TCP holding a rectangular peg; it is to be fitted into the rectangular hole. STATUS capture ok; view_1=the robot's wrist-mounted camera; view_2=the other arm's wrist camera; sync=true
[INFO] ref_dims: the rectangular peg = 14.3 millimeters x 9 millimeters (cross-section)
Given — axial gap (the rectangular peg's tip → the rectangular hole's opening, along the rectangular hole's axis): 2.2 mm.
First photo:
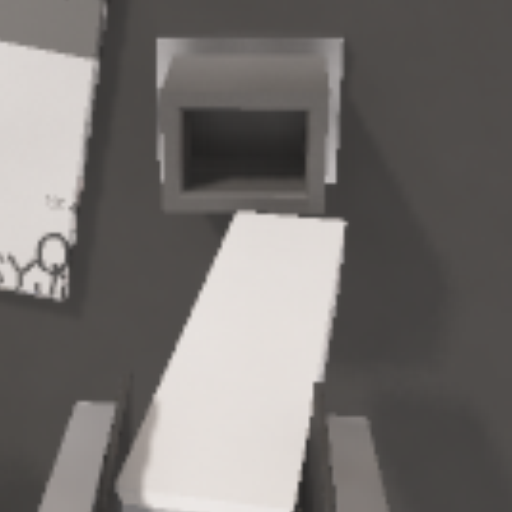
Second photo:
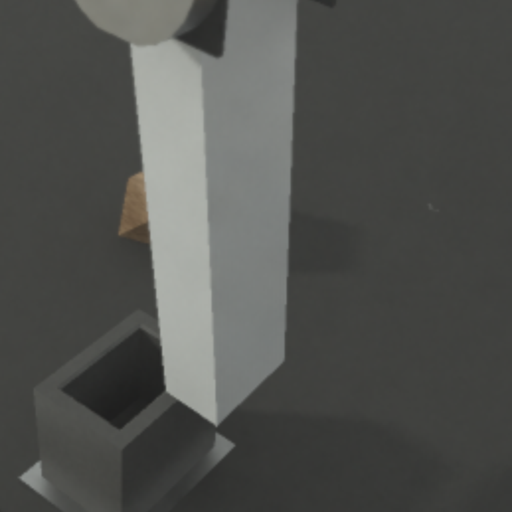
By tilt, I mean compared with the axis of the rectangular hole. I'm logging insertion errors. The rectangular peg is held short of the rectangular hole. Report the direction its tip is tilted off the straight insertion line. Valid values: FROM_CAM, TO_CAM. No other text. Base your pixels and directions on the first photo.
FROM_CAM
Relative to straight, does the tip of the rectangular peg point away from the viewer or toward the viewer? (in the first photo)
away
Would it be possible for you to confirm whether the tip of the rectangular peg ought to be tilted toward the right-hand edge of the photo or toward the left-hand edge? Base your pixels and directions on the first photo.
It ought to be tilted toward the left-hand edge.
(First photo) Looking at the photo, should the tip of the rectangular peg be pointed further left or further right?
It should be pointed further left.
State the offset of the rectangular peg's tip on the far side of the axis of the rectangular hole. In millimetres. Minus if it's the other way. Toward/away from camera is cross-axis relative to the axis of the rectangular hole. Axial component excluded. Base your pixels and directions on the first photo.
+11.8
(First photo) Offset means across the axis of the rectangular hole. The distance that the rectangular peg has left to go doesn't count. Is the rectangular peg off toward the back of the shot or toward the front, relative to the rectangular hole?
Toward the back
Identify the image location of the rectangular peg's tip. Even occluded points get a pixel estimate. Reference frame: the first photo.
(288, 246)
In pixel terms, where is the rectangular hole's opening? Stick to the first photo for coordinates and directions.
(243, 153)
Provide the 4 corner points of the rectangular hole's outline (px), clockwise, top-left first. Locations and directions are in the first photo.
(180, 111), (308, 111), (305, 194), (182, 193)
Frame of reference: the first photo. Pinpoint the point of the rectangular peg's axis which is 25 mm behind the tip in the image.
(266, 320)
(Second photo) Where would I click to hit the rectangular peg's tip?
(226, 379)
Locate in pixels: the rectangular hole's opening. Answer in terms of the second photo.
(130, 373)
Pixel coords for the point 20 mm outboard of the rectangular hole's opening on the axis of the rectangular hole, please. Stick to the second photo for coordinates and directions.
(131, 263)
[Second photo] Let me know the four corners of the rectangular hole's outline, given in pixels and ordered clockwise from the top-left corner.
(60, 387), (140, 325), (197, 360), (120, 427)
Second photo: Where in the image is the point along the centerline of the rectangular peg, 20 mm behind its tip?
(222, 274)
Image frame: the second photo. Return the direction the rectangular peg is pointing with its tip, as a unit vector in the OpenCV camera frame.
[0.02, 0.73, 0.68]
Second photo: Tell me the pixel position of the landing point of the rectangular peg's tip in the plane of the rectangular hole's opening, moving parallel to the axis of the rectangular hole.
(225, 390)
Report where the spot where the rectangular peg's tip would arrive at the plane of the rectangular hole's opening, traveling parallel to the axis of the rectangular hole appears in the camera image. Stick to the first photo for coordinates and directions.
(288, 240)
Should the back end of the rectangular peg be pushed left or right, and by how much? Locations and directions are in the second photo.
Right, 5.2°
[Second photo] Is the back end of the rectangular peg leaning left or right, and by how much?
Left, 5.2°
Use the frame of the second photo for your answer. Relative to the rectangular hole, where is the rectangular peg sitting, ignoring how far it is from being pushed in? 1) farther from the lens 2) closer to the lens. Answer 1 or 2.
2
